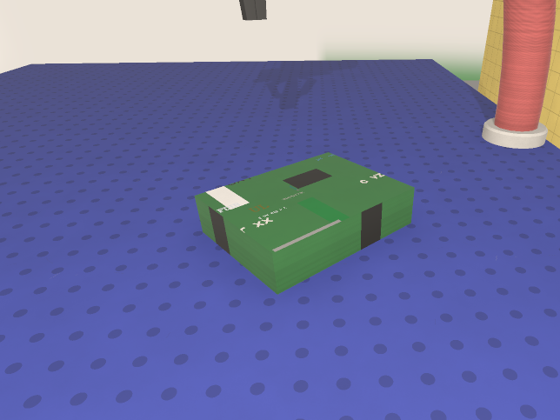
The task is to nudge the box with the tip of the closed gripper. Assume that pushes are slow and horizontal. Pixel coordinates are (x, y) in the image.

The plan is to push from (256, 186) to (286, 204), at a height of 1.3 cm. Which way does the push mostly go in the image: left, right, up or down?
right

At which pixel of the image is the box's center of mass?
(307, 209)

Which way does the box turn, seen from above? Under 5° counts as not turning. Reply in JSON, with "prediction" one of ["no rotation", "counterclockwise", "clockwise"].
{"prediction": "no rotation"}
